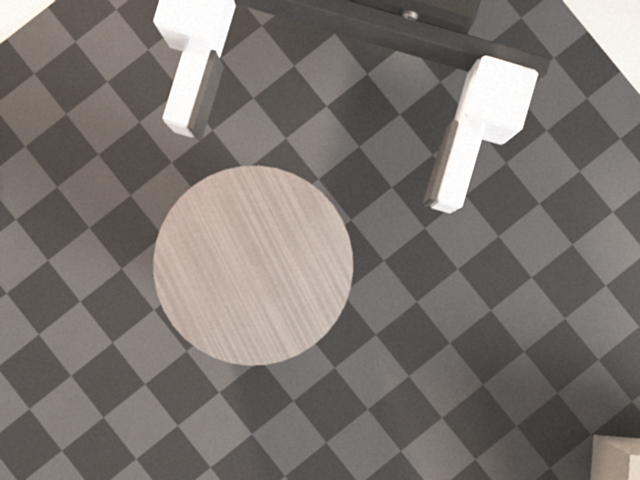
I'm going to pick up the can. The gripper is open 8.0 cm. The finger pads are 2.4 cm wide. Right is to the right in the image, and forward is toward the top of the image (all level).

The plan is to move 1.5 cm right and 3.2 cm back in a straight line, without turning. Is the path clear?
No.
